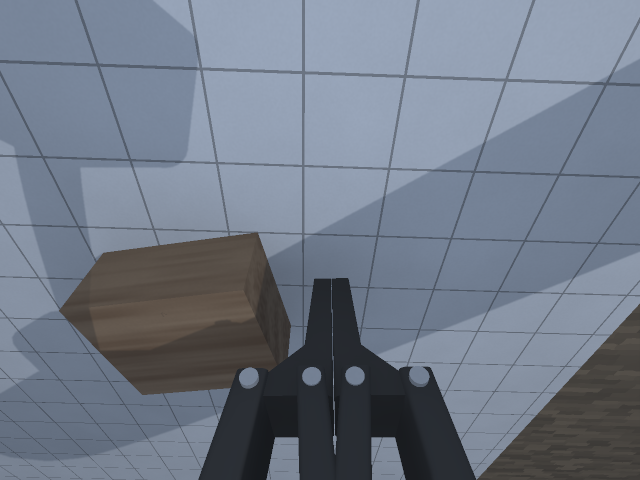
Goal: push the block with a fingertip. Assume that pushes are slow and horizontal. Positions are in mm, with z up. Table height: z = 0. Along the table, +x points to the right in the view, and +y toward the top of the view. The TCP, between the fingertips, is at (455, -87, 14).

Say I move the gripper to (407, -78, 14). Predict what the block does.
It slides, and turns counterclockwise by about 20° (seen from above).
